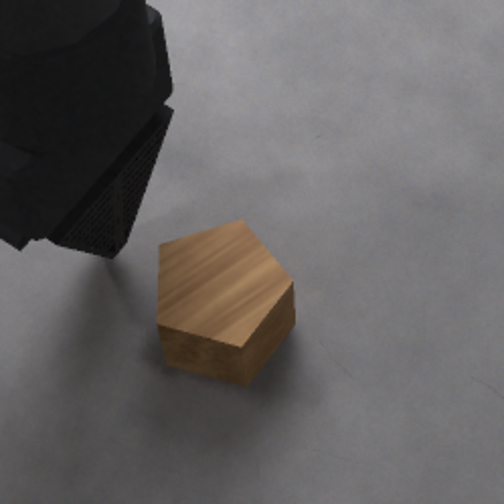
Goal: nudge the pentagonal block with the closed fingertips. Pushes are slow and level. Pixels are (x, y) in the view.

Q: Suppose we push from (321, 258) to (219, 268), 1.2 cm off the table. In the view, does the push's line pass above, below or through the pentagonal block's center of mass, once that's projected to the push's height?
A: Above it

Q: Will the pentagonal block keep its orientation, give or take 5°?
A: No
